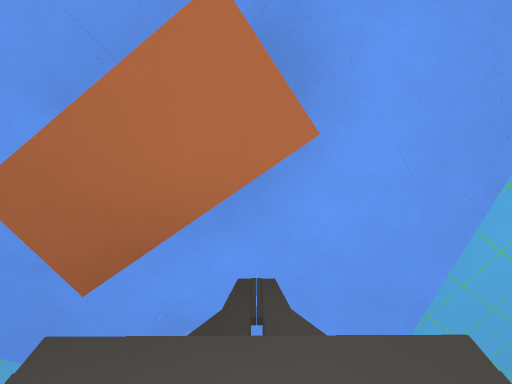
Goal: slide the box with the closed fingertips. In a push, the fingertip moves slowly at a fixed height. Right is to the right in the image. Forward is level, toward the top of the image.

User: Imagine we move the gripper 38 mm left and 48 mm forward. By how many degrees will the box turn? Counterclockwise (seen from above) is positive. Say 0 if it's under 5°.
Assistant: -35
